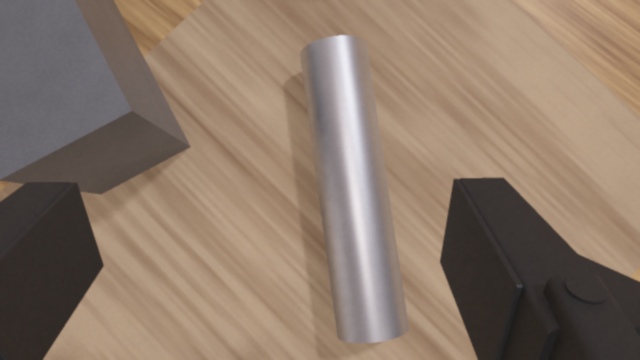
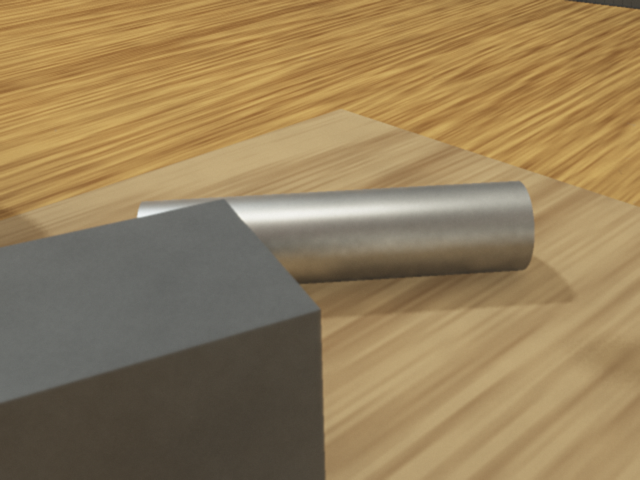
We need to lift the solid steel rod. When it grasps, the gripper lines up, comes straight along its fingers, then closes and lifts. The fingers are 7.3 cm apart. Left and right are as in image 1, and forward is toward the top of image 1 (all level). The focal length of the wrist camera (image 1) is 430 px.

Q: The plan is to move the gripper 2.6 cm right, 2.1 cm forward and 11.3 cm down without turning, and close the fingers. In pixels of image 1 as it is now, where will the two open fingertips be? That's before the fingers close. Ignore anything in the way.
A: (275, 181) and (429, 179)

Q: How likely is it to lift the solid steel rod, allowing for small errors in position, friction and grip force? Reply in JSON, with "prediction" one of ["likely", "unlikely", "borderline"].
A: {"prediction": "likely"}

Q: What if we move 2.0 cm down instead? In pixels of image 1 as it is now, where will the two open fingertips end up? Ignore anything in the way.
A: (133, 225) and (422, 222)
